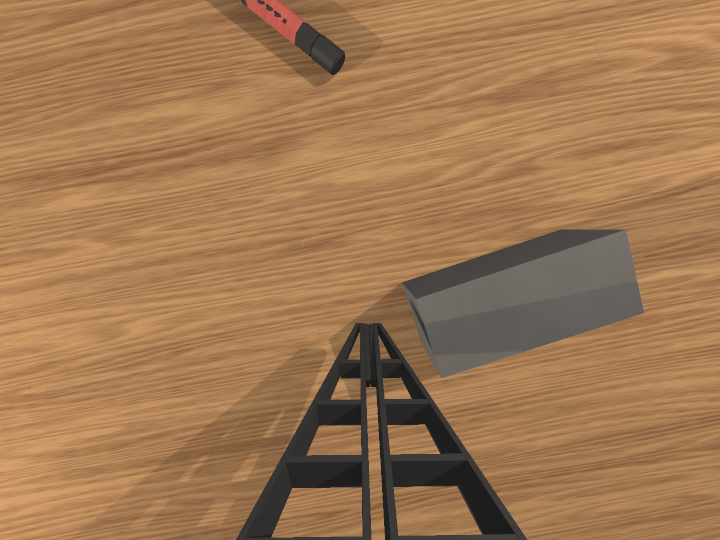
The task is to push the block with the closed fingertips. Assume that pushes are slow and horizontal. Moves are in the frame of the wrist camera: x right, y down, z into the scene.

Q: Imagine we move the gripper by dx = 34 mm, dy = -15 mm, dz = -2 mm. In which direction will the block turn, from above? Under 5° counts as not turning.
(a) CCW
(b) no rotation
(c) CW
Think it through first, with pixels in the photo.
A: The push goes from [368, 327] to [447, 292].
In the photo, it goes mostly right.
The center of mass is at [507, 295]. Projected to the push's height, it's at [516, 299].
The push's line passes above the center of mass.
Pushing right, above the center of mass, turns it clockwise.
Answer: c
